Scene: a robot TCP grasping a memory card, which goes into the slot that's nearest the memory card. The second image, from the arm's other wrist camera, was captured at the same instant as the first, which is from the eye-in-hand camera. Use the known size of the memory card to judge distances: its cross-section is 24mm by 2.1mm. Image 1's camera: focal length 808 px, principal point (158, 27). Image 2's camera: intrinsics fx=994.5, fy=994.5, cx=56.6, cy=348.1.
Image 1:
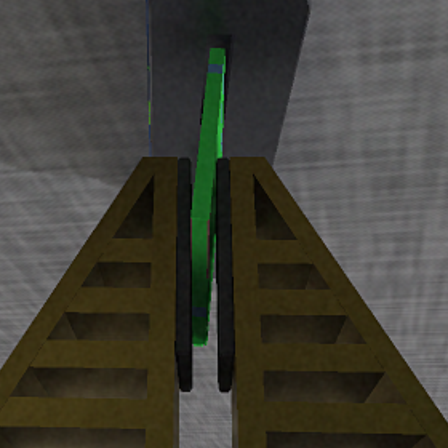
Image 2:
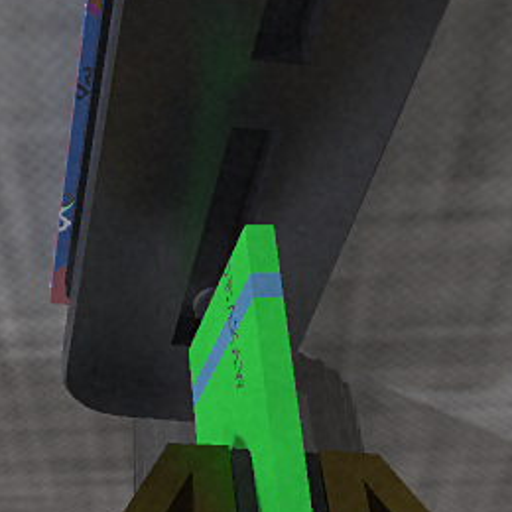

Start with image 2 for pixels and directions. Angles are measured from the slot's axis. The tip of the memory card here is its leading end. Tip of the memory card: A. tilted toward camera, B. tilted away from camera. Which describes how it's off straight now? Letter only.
A
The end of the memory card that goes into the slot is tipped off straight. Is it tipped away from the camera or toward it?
toward
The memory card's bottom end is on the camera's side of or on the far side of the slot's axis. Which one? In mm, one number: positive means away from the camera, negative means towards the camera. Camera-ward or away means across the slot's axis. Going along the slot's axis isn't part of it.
0.2
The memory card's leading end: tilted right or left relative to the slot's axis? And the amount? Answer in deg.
Left, 0.3°
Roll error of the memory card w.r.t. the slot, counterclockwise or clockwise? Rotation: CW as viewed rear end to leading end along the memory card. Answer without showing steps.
Counterclockwise
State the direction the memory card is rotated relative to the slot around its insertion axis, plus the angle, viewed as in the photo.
counterclockwise, 2.6°
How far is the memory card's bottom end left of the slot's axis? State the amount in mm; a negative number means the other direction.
0.0
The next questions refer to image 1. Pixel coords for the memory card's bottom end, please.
(216, 110)
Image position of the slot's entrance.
(216, 83)
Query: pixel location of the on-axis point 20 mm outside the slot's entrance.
(218, 203)
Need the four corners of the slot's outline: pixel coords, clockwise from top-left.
(206, 34), (235, 34), (223, 125), (199, 124)
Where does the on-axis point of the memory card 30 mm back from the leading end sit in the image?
(200, 273)
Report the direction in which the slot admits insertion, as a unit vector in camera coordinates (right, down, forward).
[0.03, -0.80, 0.60]
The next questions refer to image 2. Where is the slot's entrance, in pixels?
(220, 250)
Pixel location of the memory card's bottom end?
(225, 294)
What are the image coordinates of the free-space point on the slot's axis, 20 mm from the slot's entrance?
(240, 441)
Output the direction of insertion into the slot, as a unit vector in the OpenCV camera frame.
[0.03, -0.77, 0.64]
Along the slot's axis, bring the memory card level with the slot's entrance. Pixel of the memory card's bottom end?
(220, 251)
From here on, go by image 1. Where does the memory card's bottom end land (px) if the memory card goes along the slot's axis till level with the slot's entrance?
(215, 82)
